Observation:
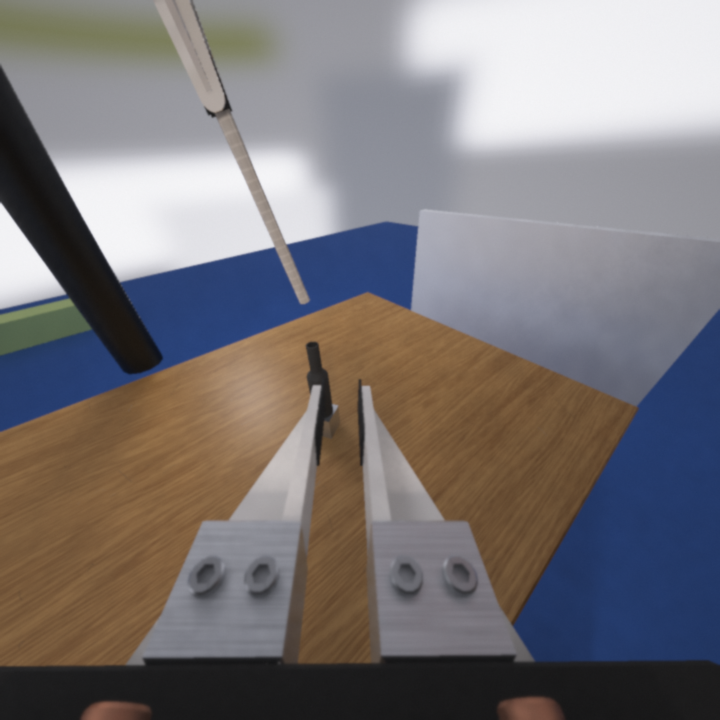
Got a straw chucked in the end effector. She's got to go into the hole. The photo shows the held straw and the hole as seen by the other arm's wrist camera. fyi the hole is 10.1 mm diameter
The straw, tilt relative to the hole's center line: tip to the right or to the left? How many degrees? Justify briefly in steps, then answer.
Tip at x=304, y=301
50 mm back along its center line: x=279, y=243
If it were straight, that would be at x=294, y=239
The difference has a component of 15.1 px to the left
At about 1.34 px/mm, that's 15.1 / 1.34 = 11.3 mm
Its rear end leans asin(11.3 / 50) = 13° that way, so its tip points to the right
Final answer: right, 13°

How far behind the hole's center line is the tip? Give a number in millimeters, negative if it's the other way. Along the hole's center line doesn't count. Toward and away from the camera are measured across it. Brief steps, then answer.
Tip at x=304, y=301, hole at x=312, y=344
Gap along the axis ≈ 48.2 mm
Pushed straight in, it lands at x=312, y=347
Its miss has a component of 2.6 px toward the viewer
Scale that way ≈ 0.55 px/mm
Offset = 2.6 / 0.55 = 4.7 mm
Final answer: -4.7

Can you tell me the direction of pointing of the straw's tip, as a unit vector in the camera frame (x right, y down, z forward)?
[0.27, 0.73, 0.63]

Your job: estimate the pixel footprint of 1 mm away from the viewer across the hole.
0.5
